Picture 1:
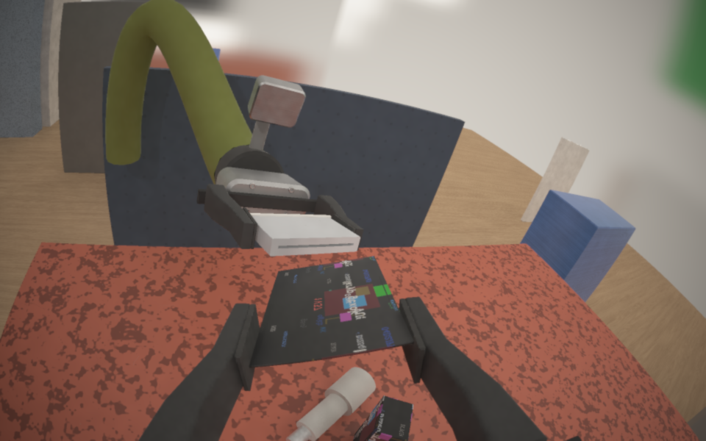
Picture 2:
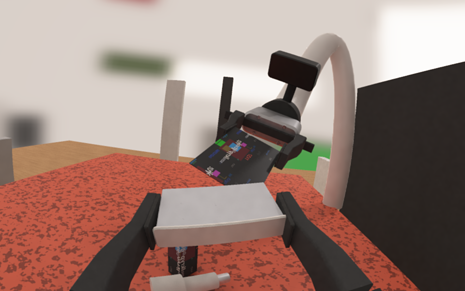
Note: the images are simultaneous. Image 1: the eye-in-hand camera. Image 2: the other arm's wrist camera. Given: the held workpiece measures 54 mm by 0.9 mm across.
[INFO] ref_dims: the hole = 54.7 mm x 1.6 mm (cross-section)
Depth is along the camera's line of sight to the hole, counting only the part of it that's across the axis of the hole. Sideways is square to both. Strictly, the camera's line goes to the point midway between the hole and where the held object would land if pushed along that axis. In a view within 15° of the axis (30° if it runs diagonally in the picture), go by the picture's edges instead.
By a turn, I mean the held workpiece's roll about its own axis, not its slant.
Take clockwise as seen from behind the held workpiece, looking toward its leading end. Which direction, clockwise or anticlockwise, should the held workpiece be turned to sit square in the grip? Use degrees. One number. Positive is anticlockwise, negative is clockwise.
-8

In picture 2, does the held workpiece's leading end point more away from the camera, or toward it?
toward

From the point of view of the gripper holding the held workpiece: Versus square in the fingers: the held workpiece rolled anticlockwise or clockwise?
anticlockwise
